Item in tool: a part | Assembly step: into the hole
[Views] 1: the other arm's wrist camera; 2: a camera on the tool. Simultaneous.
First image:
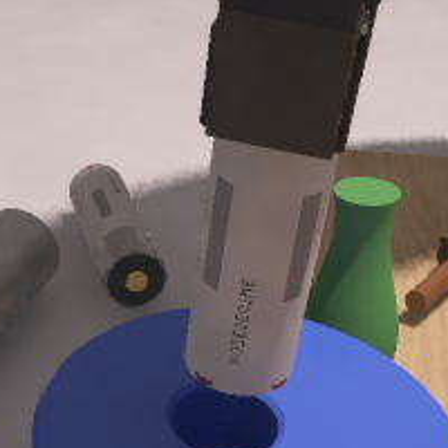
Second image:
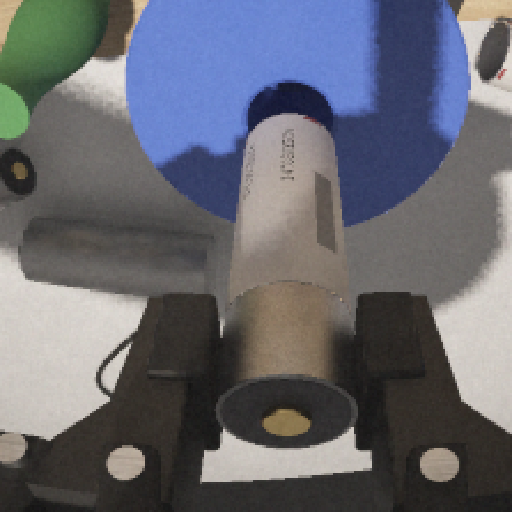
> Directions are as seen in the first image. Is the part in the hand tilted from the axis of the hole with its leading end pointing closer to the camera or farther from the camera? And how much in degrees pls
0°
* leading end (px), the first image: (238, 362)
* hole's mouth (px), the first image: (225, 416)
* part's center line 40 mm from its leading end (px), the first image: (270, 178)
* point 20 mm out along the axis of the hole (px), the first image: (239, 338)
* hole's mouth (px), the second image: (289, 122)
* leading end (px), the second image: (290, 152)
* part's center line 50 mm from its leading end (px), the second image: (288, 315)
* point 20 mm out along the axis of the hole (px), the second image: (289, 167)
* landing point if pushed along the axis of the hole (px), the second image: (290, 121)
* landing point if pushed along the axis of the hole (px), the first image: (228, 417)
